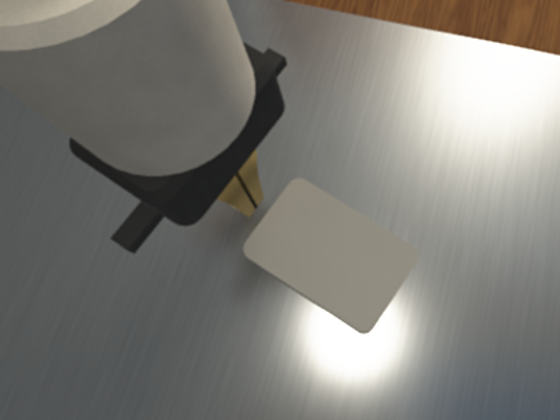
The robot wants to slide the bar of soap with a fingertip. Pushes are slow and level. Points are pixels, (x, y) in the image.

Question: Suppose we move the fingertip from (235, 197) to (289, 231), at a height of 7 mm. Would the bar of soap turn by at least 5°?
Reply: No.
